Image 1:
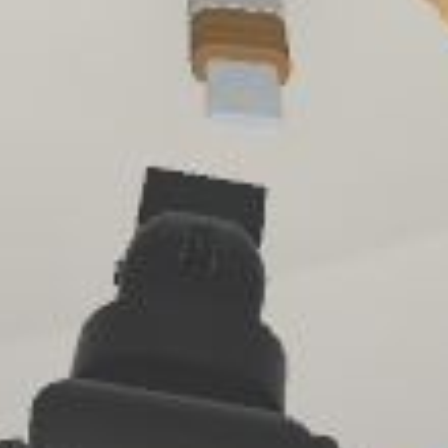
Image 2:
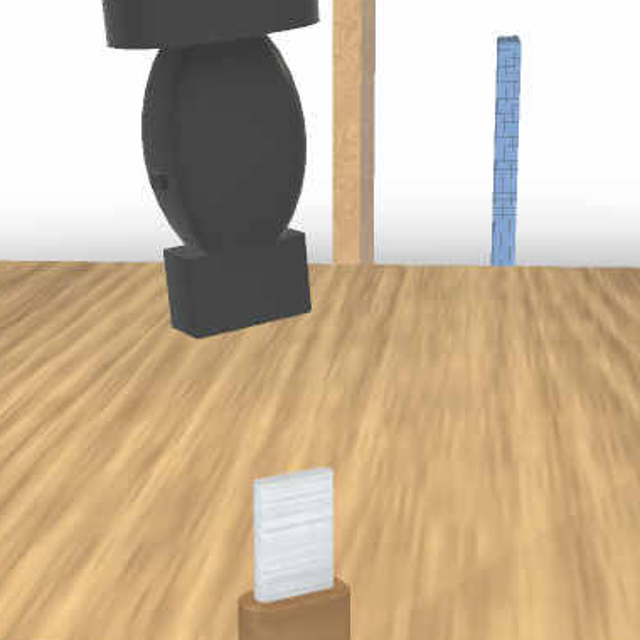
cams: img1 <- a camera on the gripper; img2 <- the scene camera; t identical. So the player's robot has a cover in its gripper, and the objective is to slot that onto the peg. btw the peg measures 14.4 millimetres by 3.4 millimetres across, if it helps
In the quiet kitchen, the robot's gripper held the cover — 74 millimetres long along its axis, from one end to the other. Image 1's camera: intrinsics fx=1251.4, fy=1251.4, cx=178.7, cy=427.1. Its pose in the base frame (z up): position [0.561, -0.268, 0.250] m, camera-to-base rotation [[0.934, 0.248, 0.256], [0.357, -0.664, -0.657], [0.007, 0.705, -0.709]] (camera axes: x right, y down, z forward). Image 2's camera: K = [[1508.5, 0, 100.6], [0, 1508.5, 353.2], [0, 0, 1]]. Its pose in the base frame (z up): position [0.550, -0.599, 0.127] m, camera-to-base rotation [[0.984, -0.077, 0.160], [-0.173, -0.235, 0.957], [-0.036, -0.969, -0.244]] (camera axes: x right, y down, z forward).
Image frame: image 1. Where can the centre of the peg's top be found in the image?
[245, 123]

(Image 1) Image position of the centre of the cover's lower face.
[202, 198]

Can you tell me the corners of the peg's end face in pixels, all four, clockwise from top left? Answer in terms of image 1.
[208, 111], [284, 119], [281, 135], [206, 128]

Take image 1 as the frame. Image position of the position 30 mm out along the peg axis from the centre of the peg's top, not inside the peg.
[253, 219]

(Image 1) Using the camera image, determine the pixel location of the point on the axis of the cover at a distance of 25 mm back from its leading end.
[190, 290]

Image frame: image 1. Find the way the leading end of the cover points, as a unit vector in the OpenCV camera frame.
[0.09, -0.70, 0.71]

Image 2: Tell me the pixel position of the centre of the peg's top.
[293, 476]

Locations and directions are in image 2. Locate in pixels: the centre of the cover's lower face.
[241, 320]

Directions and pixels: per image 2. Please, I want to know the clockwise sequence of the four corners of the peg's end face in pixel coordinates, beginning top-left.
[250, 480], [325, 466], [336, 472], [260, 486]

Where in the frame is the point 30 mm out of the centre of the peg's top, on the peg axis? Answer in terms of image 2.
[292, 293]

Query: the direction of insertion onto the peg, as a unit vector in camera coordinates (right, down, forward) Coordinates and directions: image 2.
[0.04, 0.97, 0.24]

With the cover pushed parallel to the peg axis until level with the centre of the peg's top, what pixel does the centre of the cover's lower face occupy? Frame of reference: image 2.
[244, 483]

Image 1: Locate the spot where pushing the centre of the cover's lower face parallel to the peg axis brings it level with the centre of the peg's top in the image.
[199, 114]

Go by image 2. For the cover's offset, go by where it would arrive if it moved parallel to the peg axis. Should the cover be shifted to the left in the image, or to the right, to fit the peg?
It should be shifted to the right.

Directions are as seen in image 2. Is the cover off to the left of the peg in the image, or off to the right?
It's off to the left.

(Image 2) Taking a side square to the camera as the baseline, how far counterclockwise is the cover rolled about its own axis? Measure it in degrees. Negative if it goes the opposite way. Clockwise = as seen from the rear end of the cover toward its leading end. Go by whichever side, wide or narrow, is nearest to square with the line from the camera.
26

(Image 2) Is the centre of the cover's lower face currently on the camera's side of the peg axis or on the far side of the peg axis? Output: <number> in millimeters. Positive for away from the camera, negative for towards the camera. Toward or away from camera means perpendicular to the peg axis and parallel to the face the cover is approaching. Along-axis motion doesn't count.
-3.5

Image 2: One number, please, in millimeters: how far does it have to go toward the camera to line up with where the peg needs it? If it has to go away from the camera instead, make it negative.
-3.5 mm

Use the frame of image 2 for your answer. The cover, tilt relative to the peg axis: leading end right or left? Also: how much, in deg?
5 degrees right

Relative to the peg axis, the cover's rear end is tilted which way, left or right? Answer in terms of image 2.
left

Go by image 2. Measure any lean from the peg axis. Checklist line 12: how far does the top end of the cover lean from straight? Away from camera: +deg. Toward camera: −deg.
-3°

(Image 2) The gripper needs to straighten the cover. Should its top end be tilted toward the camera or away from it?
away

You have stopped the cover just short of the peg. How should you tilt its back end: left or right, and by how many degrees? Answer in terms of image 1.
Right, 6°
